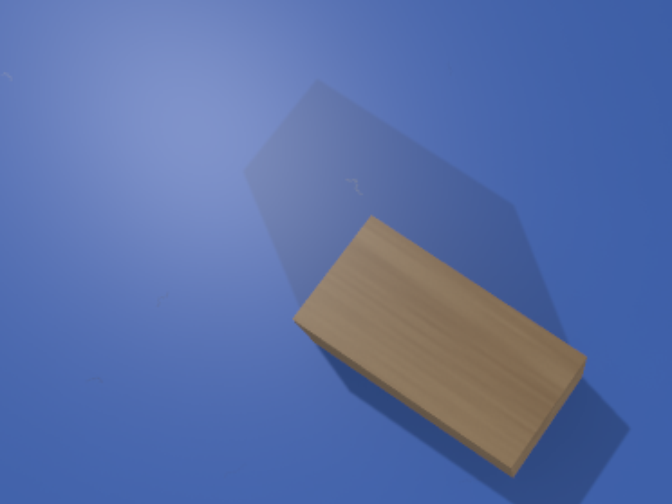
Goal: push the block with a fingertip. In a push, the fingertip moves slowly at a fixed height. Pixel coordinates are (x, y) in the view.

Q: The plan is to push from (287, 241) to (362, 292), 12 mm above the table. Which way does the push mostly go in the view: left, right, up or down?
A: right

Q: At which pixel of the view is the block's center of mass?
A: (443, 349)

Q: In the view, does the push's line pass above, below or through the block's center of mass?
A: Through it

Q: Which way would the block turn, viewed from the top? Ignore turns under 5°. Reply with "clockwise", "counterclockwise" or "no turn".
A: no turn
